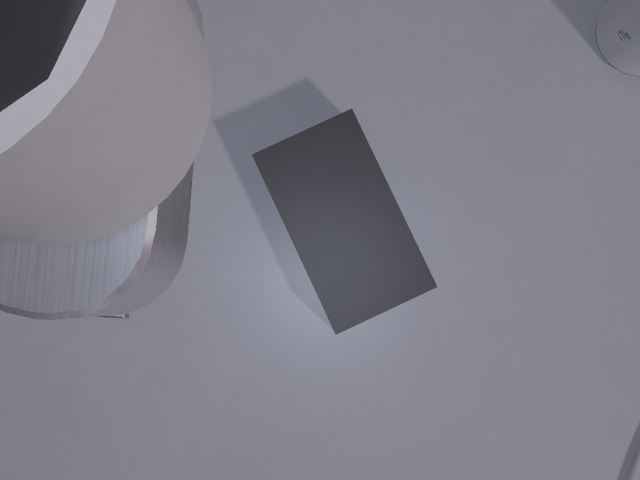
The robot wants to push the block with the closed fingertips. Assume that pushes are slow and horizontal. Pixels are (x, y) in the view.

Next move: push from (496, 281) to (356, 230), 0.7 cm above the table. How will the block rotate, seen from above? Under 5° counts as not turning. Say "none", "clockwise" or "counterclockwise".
clockwise
